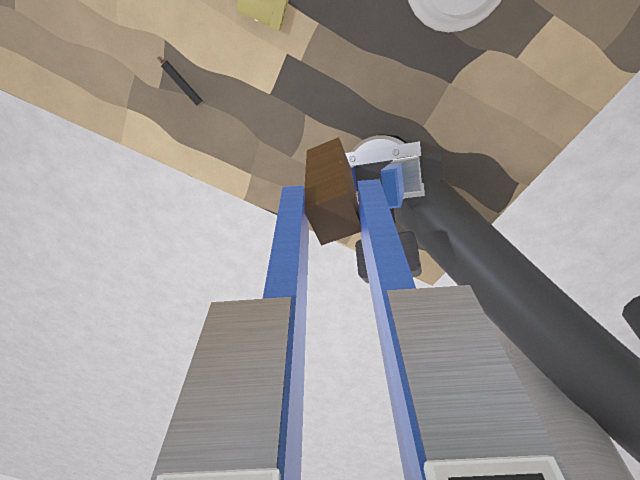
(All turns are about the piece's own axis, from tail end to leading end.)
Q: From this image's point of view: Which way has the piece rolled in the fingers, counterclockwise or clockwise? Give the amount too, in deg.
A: counterclockwise, 18°
